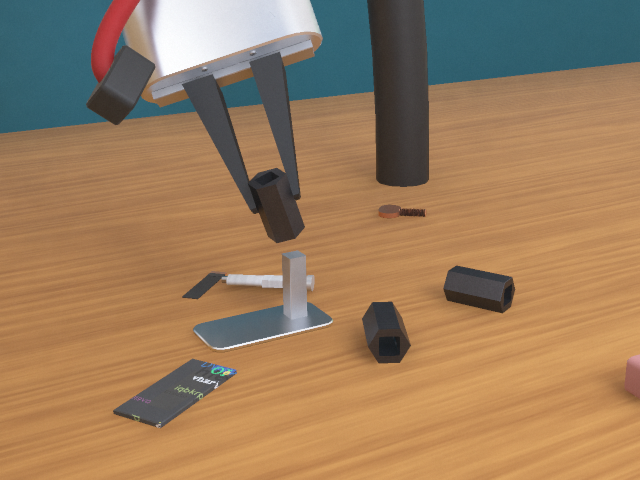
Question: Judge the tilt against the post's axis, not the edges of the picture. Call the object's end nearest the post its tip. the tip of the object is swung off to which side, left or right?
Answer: right
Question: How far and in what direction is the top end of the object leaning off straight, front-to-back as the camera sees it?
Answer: 13° toward the camera
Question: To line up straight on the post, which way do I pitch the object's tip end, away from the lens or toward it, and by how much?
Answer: Toward the lens, 13°
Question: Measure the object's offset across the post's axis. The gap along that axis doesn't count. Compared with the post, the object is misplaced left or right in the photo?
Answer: Left
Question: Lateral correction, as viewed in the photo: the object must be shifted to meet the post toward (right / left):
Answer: Right
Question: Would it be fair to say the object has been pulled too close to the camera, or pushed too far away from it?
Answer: pushed
